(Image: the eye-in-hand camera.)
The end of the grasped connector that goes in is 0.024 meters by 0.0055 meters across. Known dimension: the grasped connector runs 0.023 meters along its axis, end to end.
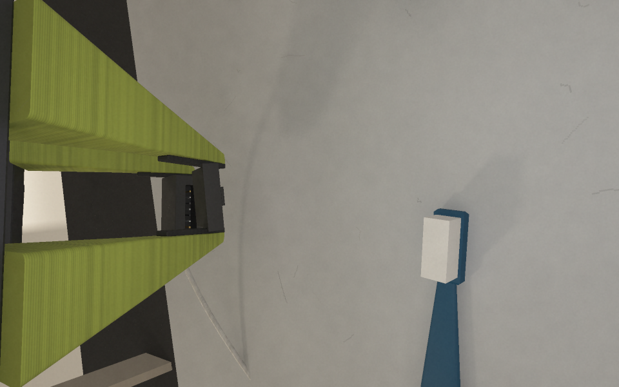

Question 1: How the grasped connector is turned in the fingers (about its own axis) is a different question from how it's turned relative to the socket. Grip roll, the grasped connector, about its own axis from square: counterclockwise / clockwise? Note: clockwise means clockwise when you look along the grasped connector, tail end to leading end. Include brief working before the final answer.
Across its leading end, its midline runs from x=198, y=170 to x=203, y=226
Square in the fingers, that would run from x=201, y=170 to x=200, y=226
So it's rolled about 6° counterclockwise
Answer: counterclockwise
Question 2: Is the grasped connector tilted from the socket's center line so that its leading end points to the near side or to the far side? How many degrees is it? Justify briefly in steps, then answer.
If it were straight, the grasped connector would be seen about 21° from end-on
It's seen about 12° from end-on
Its tail end leans 21 - 12 = 9° to the near side, so its leading end points to the far side
Answer: far side, 9°
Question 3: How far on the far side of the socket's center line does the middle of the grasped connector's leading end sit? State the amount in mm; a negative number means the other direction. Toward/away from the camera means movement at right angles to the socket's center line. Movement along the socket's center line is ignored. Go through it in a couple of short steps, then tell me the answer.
Leading end at x=200, y=198, socket at x=191, y=209
Gap along the axis ≈ 26.9 mm
Pushed straight in, it lands at x=180, y=200
Its miss has a component of 10.0 px to the near side
Scale that way ≈ 2.02 px/mm
Offset = 10.0 / 2.02 = 5.0 mm
Answer: -5.0
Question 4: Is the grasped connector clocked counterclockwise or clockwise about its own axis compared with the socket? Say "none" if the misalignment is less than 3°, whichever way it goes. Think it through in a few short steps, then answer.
Across its leading end, its midline runs from x=198, y=170 to x=203, y=226
Matched to the socket, that would run from x=201, y=170 to x=200, y=226
So it's rolled about 6° counterclockwise
Answer: counterclockwise
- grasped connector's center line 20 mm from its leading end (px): x=211, y=197
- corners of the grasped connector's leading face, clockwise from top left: x=191, y=171, x=204, y=170, x=209, y=225, x=196, y=226
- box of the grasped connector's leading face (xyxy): [191, 170, 209, 226]
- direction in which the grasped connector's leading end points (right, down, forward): [-0.48, 0.04, 0.88]
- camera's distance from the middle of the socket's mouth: 18.9 cm
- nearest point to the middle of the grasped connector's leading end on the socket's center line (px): x=212, y=208
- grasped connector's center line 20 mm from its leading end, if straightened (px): x=219, y=196
